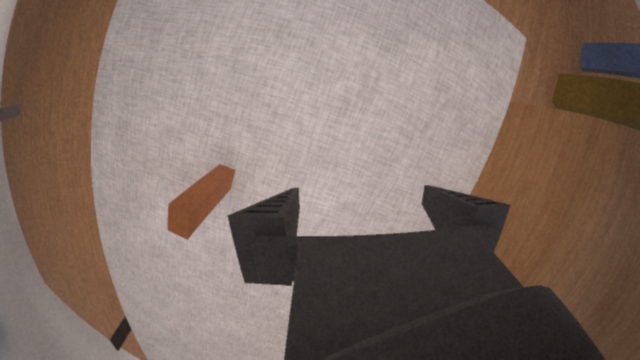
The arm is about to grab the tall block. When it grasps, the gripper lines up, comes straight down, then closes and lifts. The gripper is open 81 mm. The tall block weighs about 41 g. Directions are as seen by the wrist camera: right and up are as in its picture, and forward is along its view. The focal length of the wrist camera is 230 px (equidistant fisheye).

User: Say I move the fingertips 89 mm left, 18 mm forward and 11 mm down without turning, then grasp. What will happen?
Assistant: A finger hits the tall block on the way in.
